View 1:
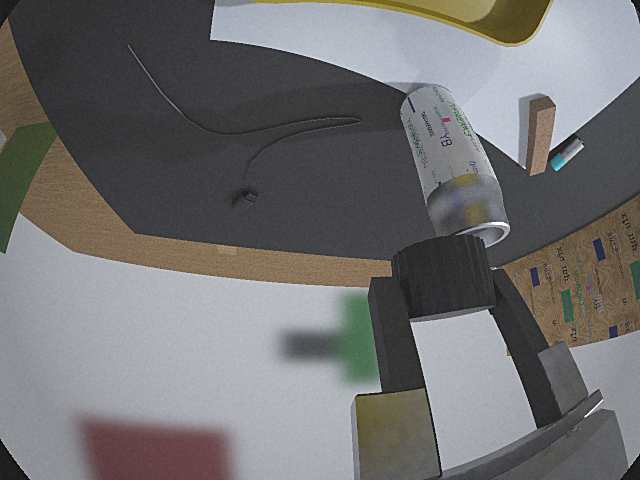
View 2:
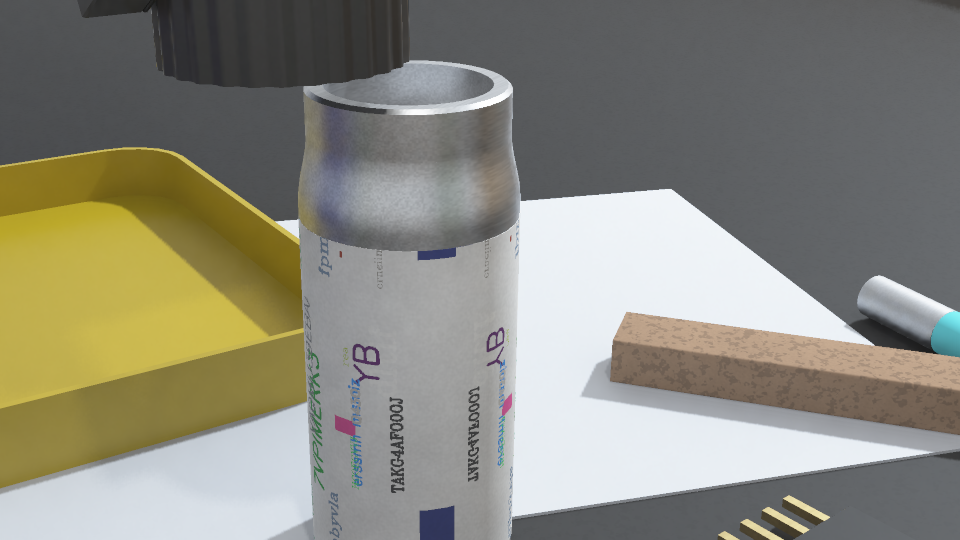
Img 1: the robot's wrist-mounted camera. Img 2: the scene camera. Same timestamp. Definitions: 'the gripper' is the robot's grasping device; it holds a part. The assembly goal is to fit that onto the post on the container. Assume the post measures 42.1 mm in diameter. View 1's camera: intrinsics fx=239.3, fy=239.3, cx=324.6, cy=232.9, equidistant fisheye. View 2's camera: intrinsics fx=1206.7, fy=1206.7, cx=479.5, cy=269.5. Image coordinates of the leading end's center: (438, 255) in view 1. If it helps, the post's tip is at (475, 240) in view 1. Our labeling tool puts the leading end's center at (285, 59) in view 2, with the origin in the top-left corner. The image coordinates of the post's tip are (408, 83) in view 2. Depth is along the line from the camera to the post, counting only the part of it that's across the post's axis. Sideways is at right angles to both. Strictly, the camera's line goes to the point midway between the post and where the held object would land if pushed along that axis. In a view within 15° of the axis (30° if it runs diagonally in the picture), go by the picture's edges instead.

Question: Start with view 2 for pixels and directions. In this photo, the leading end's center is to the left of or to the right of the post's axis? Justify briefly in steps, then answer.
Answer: Leading end at (285, 59), post at (408, 83)
Gap along the axis ≈ 7.6 mm
Pushed straight on, it lands at (287, 99)
Its miss has a component of 121.7 px to the left
Scale that way ≈ 5.14 px/mm
Offset = 121.7 / 5.14 = 23.7 mm
Answer: Left
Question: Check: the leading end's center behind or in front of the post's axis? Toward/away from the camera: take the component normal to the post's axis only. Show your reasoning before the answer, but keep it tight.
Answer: View 2: leading end at (285, 59), post at (408, 83)
View 1: leading end at (438, 255), post at (475, 240)
Let g be the gap along the axis, d the offset away from view 2's camera, and s the offset to the right in view 2
s ≈ -23.7 mm
In view 2 it looks 4.4 mm out along the axis: 0.97 g + 0.24 d + 0.01 s = 4.4
In view 1 it looks -19.4 mm across the axis (right is positive): 0.93 d + 0.37 s = -19.4
Solving: g = 7.6 mm, d = -11.4 mm
Answer: In front
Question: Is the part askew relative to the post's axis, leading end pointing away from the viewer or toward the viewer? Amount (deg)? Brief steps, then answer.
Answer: Leading end at (285, 59)
10 mm back along its center line: (281, 5)
If it were straight, that would be at (282, 6)
The difference has a component of 0.2 px away from the viewer
At about 1.03 px/mm, that's 0.2 / 1.03 = 0.2 mm
Its rear end leans asin(0.2 / 10) = 1° that way, so its leading end points toward the viewer
Answer: Toward, 1°
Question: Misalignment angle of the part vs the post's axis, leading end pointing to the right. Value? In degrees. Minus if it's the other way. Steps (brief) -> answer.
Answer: Leading end at (285, 59)
10 mm back along its center line: (281, 5)
If it were straight, that would be at (282, 6)
The difference has a component of 0.8 px to the left
At about 5.47 px/mm, that's 0.8 / 5.47 = 0.1 mm
Its rear end leans asin(0.1 / 10) = 1° that way, so its leading end points to the right
Answer: 1
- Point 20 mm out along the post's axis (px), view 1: (482, 277)
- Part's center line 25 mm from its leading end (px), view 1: (445, 306)
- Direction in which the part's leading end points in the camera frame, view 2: [0.00, 0.93, 0.37]
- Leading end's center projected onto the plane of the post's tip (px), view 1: (435, 240)
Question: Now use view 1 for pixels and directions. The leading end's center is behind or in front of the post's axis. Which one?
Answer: In front
